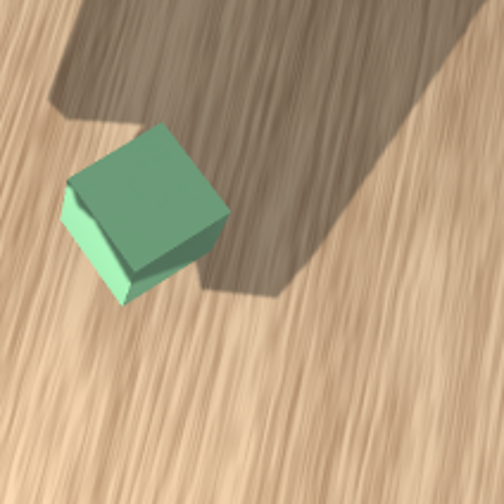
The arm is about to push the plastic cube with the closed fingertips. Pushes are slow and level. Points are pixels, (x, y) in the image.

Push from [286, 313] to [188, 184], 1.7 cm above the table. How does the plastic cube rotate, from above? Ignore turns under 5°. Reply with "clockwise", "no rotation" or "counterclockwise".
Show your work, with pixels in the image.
In the image, it goes mostly up.
The center of mass is at [142, 215]. Projected to the push's height, it's at [144, 208].
The push's line passes right of the center of mass.
Pushing up, right of the center of mass, turns it counterclockwise.
Answer: counterclockwise
